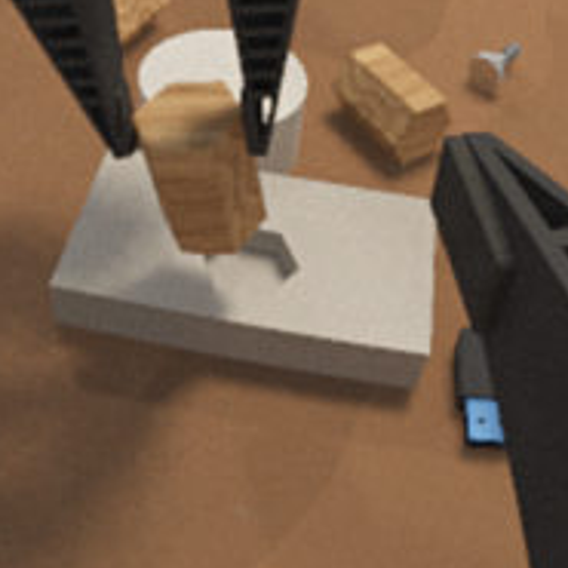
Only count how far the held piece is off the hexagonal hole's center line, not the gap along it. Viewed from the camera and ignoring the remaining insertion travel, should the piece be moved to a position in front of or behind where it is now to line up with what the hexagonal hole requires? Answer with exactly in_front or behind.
behind

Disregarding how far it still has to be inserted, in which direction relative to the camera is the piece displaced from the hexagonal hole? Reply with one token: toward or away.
toward

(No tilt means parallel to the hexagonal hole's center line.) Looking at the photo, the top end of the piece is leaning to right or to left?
left

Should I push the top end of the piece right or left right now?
Right

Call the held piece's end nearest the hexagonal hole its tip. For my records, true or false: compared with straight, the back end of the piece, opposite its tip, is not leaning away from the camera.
True

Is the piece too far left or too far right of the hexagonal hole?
left

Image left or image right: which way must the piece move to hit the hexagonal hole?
Image right
